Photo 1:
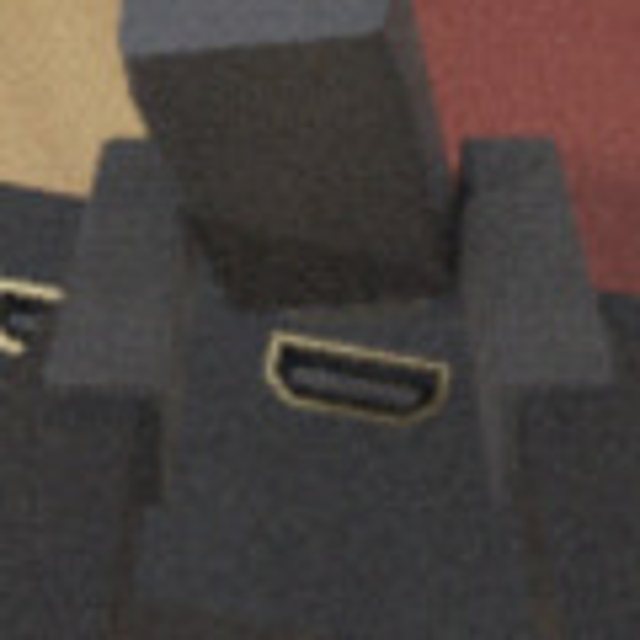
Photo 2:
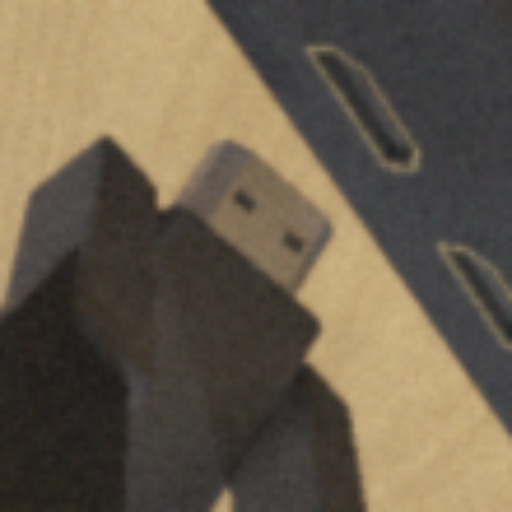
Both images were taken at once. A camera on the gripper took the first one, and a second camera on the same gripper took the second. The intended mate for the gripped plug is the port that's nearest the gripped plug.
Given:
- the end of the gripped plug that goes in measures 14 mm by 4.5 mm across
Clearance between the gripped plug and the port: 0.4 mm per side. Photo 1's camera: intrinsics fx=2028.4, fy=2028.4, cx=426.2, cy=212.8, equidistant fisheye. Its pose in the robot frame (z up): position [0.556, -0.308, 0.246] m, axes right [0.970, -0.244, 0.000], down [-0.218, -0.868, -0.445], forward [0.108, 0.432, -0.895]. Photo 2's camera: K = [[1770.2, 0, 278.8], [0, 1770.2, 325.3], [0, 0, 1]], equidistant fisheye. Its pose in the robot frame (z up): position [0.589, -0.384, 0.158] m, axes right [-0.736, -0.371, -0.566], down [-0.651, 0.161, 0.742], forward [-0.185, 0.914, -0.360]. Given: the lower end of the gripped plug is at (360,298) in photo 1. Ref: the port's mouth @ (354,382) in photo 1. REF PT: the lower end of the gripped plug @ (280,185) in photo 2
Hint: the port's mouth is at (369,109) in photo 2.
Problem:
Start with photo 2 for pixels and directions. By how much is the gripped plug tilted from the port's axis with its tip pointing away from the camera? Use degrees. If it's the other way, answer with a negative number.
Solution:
-4
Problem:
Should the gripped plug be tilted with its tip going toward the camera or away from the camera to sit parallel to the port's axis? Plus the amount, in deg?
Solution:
away, 4 degrees
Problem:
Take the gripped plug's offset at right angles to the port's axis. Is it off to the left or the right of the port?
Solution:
left
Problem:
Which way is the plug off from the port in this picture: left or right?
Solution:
left
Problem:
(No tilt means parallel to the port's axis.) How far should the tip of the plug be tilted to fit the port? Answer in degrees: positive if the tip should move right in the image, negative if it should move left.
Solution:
+6°
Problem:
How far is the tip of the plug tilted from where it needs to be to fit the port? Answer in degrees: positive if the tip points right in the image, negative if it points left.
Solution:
-6°
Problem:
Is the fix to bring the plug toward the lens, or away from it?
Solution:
Toward the lens, 2.9 mm.
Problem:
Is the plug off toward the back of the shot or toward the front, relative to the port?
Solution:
Toward the back
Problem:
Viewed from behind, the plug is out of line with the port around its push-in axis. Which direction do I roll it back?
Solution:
Clockwise
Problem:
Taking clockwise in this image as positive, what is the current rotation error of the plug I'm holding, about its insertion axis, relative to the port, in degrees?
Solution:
-13°
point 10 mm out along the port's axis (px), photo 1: (350,337)
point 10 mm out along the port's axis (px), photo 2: (308,187)
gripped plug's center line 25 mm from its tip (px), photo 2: (135,414)
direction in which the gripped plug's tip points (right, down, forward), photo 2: [0.50, -0.82, 0.28]
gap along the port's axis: 10.2 mm
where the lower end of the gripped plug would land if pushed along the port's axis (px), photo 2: (342,107)
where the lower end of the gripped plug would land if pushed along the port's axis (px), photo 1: (363,345)
